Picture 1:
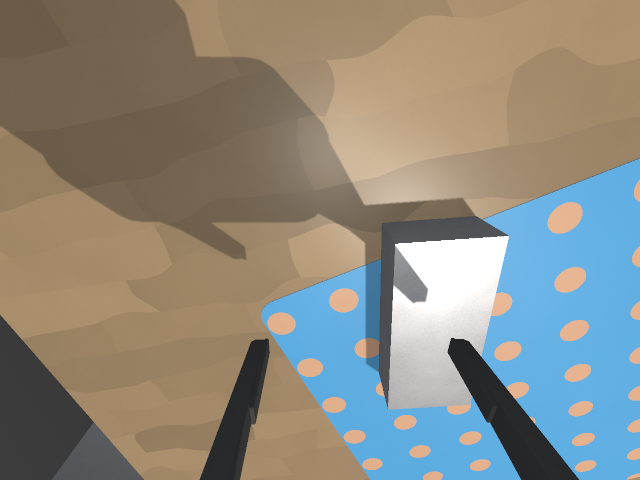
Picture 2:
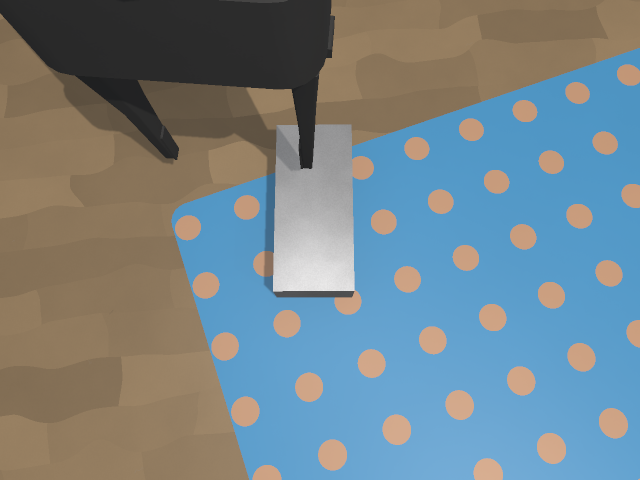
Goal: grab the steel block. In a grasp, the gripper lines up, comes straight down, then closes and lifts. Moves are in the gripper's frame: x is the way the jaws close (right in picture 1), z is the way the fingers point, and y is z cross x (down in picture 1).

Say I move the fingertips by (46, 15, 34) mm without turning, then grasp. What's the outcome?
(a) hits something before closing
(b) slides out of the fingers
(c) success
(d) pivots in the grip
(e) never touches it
c
